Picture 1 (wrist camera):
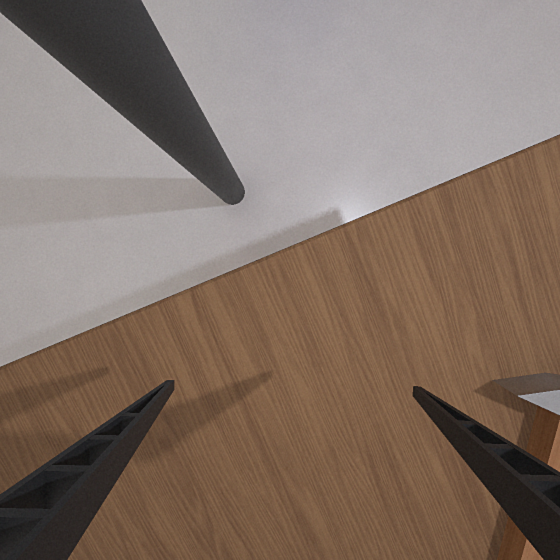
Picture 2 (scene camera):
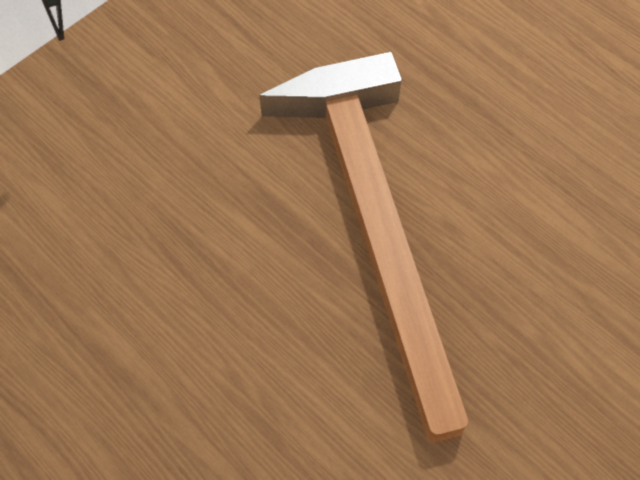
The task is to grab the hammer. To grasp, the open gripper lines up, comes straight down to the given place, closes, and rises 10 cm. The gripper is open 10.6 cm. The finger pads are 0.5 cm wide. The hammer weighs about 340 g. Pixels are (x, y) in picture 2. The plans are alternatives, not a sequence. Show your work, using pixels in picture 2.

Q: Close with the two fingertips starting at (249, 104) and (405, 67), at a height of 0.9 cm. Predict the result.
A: Way in: clear.
The fingers overlap it by 1.4 cm from their tips.
They meet a corner or a slope.
That's too steep for friction to hold.
Answer: It slips out as the fingers close.

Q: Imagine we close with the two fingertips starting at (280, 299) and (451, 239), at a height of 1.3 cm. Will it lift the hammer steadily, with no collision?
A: Way in: clear.
The fingers overlap it by 0.4 cm from their tips.
Width at the pads: 2.2 cm
Once gripped, the pads press on it about 15° from head-on.
Weight: about 340 g
Center of mass: (347, 109), 11.1 cm horizontally from the middle of where it's gripped
That's more twist than the pads can resist.
Answer: No

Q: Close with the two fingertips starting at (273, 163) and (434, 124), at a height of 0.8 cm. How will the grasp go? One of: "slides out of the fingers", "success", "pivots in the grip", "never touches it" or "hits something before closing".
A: Way in: clear.
The fingers overlap it by 1.0 cm from their tips.
Width at the pads: 2.0 cm
Once gripped, the pads press on it head-on.
Weight: about 340 g
Center of mass: (347, 109), 2.4 cm horizontally from the middle of where it's gripped
The pads can hold that.
Answer: success

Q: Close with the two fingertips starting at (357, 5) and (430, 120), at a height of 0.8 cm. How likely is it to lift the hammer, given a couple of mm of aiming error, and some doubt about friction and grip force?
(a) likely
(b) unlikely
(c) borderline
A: Way in: clear.
Between the pads: nothing. They close 0.2 cm to the side of it.
Answer: b

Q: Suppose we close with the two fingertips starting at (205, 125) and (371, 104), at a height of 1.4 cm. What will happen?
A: Way in: clear.
The fingers overlap it by 0.3 cm from their tips.
Width at the pads: 2.0 cm
Once gripped, the pads press on it head-on.
Weight: about 340 g
Center of mass: (347, 109), 0.2 cm horizontally from the middle of where it's gripped
The pads can hold that.
Answer: It's held firmly, and lifts cleanly.

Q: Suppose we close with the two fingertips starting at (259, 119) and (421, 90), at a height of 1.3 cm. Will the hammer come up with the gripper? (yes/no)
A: Way in: clear.
The fingers overlap it by 1.0 cm from their tips.
Width at the pads: 2.0 cm
Once gripped, the pads press on it head-on.
Weight: about 340 g
Center of mass: (347, 109), 0.6 cm horizontally from the middle of where it's gripped
The pads can hold that.
Answer: yes
